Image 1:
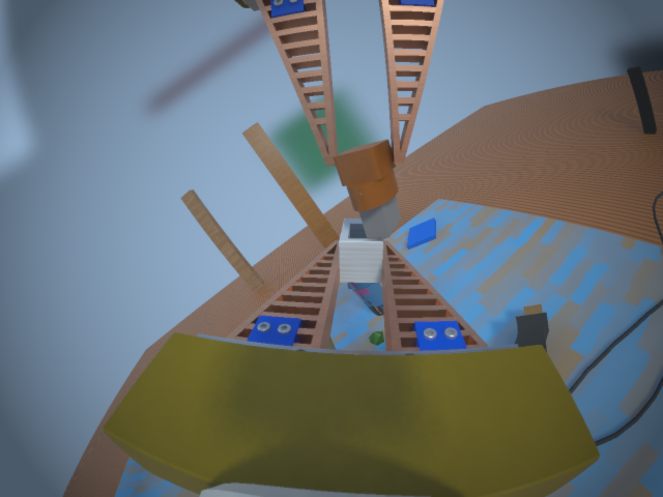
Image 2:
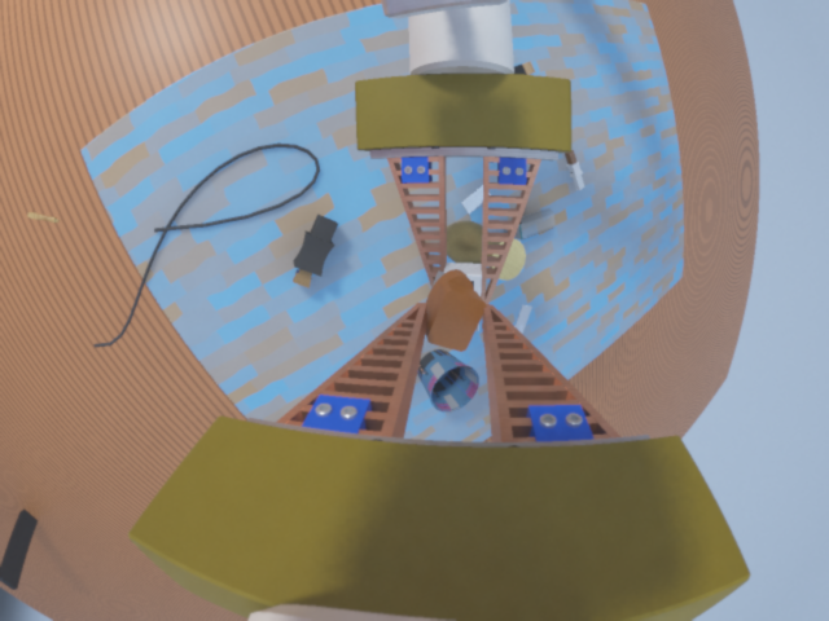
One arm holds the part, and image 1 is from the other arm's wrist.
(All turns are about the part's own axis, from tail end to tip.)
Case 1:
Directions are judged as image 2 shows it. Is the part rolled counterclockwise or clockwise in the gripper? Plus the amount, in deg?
Clockwise, 22°
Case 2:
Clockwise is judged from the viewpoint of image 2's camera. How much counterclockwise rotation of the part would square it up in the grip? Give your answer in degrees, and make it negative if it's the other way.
22
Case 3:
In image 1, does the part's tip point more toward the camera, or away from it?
Away
